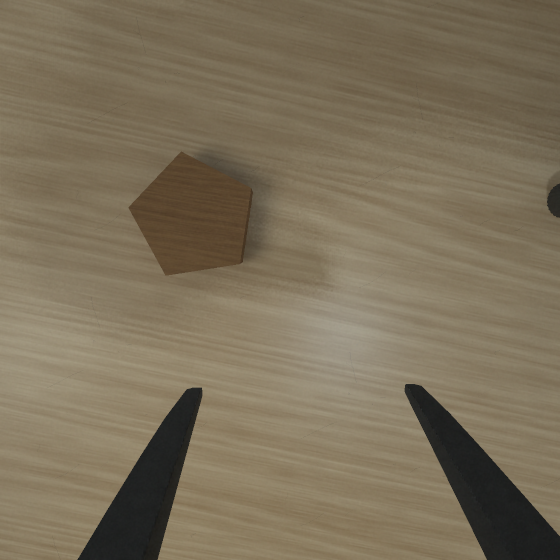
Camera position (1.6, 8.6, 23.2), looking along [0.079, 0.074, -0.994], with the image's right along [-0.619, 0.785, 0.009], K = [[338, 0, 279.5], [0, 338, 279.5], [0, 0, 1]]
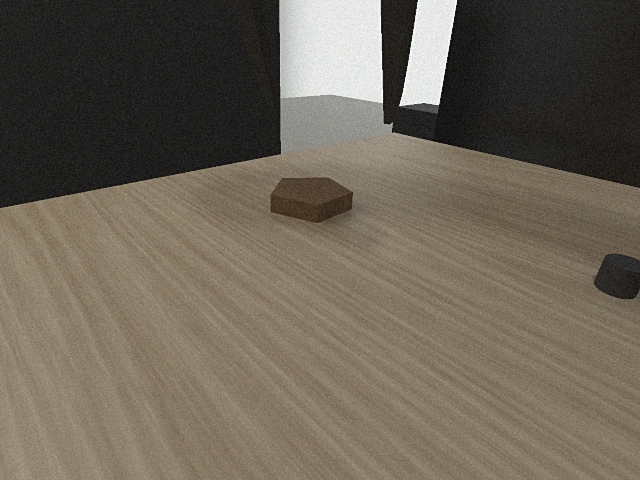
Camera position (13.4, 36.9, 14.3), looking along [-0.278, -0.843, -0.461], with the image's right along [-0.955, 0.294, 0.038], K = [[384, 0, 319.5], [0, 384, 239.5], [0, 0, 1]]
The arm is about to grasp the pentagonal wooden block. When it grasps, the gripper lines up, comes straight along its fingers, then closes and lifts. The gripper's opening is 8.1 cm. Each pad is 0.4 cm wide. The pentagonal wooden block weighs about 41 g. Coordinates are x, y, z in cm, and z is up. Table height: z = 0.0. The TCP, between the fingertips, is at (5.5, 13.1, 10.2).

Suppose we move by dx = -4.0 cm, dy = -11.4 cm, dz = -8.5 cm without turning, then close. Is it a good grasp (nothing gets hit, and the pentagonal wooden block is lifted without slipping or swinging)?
No.

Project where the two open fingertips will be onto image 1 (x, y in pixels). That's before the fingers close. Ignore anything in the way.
(122, 172) and (254, 170)

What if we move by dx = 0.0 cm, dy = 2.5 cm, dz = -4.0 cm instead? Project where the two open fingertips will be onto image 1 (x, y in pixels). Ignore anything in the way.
(257, 386) and (413, 384)

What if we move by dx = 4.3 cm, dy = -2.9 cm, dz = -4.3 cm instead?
(127, 384) and (280, 381)

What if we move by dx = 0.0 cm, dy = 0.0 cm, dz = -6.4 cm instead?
(226, 343) and (363, 341)

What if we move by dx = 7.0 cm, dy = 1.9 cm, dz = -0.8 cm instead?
(146, 527) and (329, 524)

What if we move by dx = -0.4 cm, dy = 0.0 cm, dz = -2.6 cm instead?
(219, 360) and (389, 357)

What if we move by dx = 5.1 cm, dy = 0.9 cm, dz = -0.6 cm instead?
(150, 488) and (338, 484)

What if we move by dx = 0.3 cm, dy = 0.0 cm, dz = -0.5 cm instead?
(199, 392) and (395, 389)
